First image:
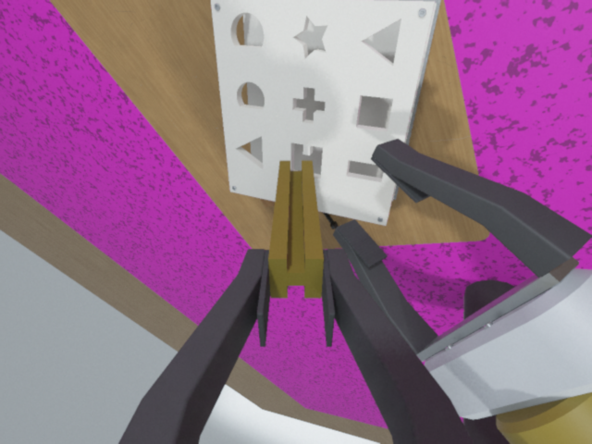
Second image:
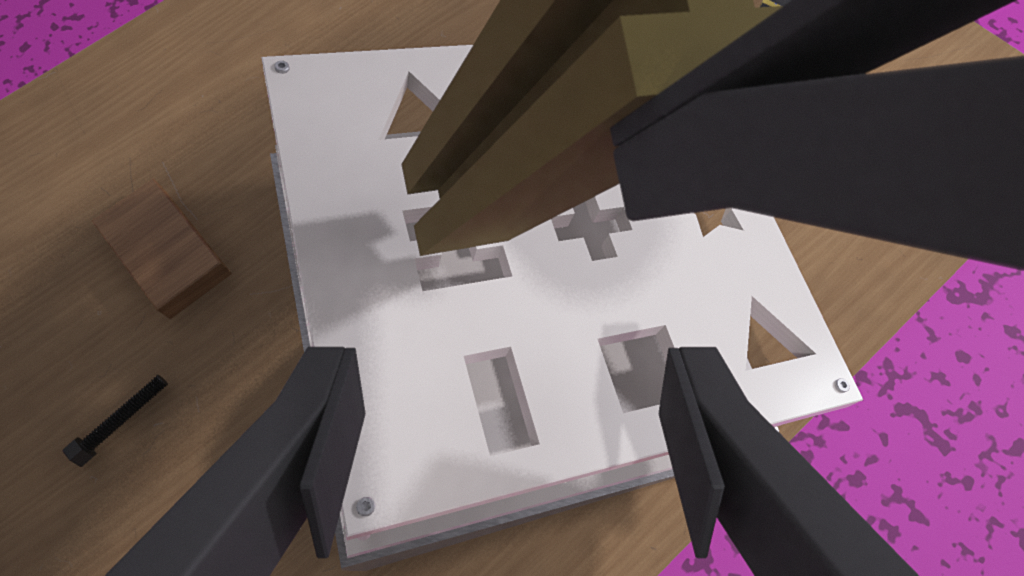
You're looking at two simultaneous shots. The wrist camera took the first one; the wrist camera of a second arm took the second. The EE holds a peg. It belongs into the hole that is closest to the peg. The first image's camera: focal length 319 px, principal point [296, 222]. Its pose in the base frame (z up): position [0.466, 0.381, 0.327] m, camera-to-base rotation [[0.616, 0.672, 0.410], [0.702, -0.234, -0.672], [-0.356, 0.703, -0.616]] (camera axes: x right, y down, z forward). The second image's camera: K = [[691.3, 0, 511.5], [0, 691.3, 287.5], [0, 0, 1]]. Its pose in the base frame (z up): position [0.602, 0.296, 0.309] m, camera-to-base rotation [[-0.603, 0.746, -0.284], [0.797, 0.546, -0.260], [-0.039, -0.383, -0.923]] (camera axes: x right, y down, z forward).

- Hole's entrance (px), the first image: [306, 161]
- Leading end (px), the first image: [295, 175]
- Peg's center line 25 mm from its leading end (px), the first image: [295, 190]
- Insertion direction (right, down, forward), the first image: [0.36, -0.51, 0.78]
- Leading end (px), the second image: [455, 203]
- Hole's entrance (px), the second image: [457, 243]
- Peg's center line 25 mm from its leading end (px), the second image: [480, 180]
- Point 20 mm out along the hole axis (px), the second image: [467, 206]
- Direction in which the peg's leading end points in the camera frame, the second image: [-0.31, 0.09, 0.95]
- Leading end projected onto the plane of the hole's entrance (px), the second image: [445, 244]
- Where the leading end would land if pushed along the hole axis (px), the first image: [305, 164]
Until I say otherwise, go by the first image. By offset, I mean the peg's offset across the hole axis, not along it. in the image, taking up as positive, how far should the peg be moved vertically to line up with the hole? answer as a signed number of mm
+3 mm
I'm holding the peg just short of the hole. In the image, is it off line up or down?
down
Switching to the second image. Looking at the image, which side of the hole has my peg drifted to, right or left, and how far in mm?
Left, 3 mm
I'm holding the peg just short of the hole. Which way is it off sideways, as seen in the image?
Left.
